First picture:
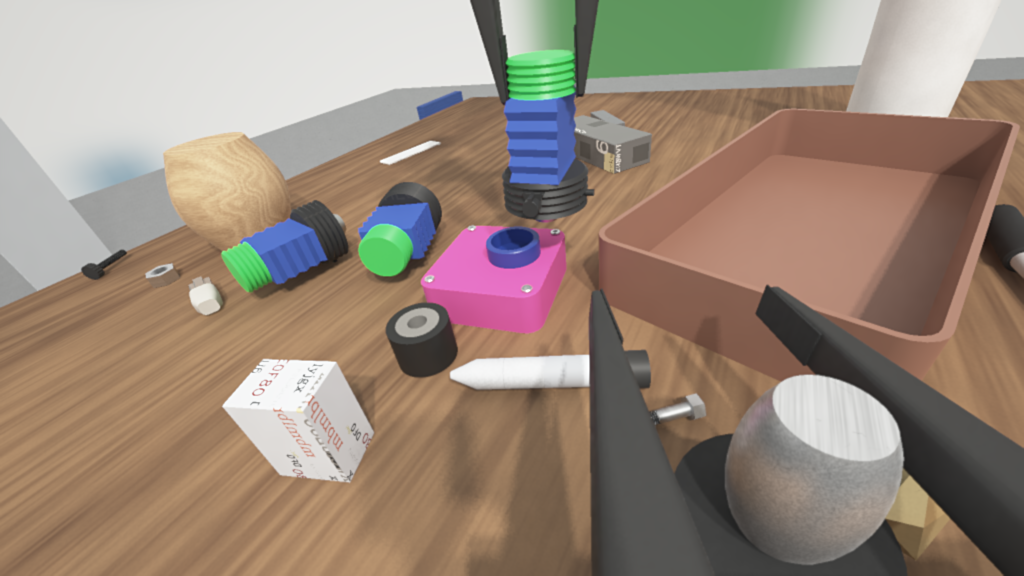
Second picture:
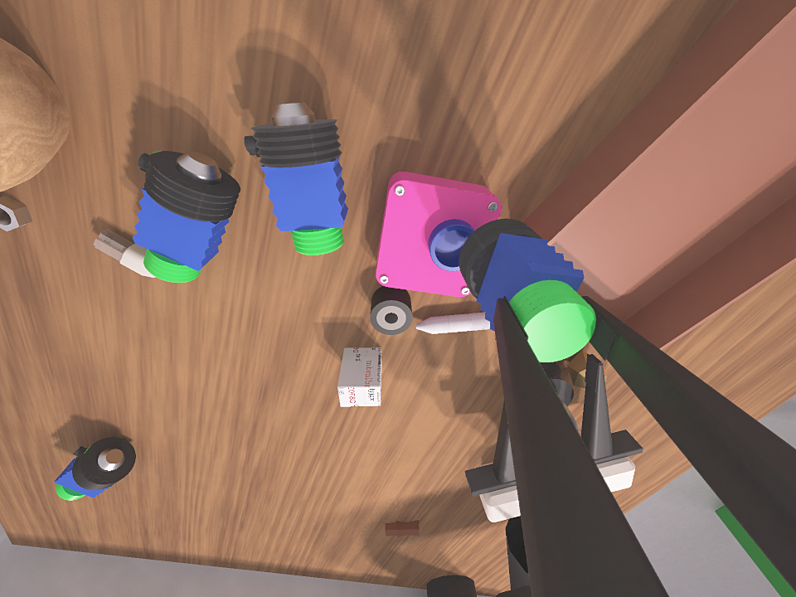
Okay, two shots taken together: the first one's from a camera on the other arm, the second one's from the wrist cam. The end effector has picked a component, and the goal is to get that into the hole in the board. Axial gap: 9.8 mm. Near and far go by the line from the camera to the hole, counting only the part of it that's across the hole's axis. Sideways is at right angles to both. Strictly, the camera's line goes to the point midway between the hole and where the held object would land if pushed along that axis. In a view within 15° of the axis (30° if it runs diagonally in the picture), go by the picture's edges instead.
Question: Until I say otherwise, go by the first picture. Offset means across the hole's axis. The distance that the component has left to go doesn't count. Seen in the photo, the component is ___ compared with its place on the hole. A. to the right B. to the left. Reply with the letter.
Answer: A
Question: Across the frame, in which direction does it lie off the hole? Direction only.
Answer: right
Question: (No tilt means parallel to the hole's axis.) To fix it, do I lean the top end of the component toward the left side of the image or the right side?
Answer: Left side
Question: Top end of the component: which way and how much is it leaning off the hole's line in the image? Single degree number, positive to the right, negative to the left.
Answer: 3°
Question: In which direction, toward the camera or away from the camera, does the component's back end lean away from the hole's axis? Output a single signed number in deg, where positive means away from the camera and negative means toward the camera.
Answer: -1
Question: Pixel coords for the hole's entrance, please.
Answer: x=512, y=239
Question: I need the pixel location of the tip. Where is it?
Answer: x=546, y=216
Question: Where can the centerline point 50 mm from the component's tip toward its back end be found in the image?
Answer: x=542, y=105
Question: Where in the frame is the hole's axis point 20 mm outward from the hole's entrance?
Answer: x=506, y=201
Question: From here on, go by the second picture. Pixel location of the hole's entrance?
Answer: x=455, y=249
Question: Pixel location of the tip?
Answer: x=493, y=250
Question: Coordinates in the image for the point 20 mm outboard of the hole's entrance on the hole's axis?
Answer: x=462, y=265
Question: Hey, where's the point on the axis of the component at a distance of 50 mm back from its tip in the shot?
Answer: x=534, y=304
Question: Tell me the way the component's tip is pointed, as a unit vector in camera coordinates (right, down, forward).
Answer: [-0.07, -0.53, 0.84]
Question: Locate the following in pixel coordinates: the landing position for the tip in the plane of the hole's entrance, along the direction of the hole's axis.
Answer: x=488, y=243
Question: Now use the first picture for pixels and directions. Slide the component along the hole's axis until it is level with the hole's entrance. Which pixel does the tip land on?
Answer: x=547, y=234
